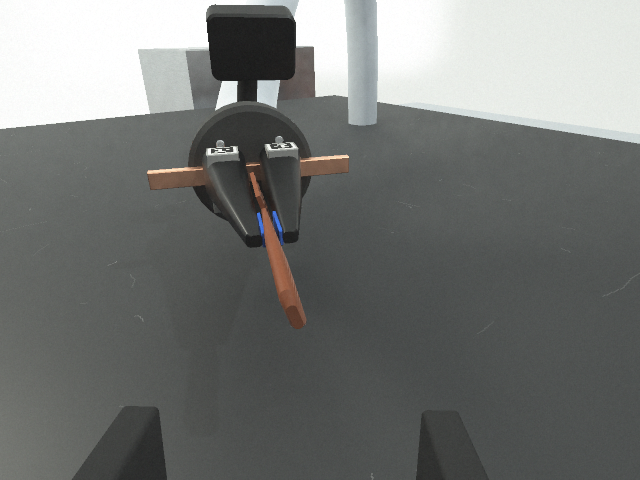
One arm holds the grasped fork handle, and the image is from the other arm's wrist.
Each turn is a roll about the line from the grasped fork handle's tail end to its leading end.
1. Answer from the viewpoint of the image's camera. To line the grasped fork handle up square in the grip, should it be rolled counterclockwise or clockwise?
Clockwise
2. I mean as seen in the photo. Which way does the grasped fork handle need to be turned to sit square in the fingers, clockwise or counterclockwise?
Clockwise
